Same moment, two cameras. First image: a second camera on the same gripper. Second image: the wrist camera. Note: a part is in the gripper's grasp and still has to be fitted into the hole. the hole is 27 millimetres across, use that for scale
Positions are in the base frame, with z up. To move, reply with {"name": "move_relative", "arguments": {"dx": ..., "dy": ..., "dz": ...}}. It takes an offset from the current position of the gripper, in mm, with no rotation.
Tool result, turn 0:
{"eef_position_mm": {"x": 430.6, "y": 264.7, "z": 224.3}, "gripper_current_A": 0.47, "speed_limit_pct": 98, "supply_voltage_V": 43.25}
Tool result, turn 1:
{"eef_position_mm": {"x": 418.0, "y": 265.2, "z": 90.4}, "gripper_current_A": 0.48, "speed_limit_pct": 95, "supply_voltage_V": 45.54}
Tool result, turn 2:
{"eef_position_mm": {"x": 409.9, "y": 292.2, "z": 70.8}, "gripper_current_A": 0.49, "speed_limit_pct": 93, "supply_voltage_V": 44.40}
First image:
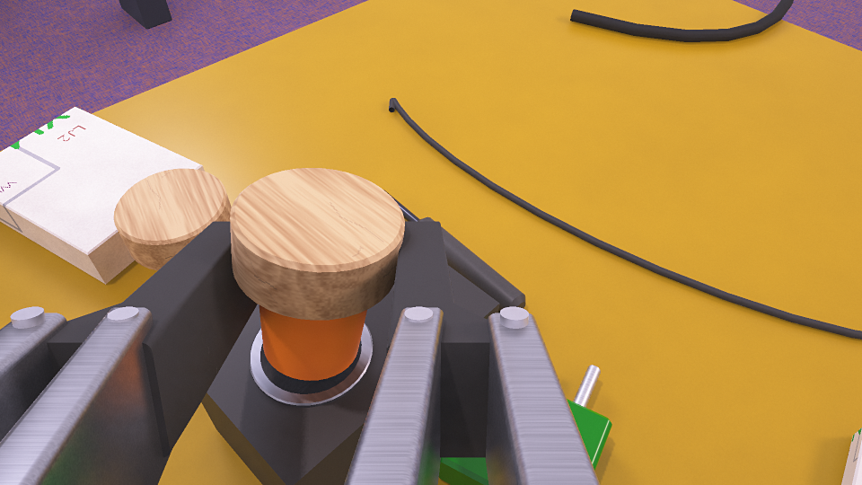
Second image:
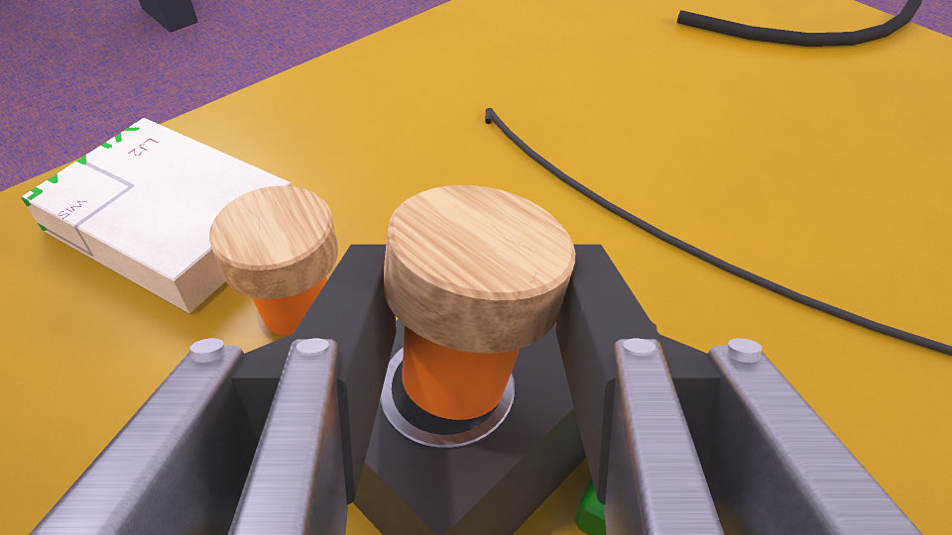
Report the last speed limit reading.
93%
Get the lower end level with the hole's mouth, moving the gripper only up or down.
{"name": "move_relative", "arguments": {"dx": 0.0, "dy": 0.0, "dz": -9.1}}
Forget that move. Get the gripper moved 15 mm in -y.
{"name": "move_relative", "arguments": {"dx": 0.0, "dy": -15.0, "dz": 0.0}}
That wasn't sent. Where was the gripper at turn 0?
{"x": 430.6, "y": 264.7, "z": 224.3}
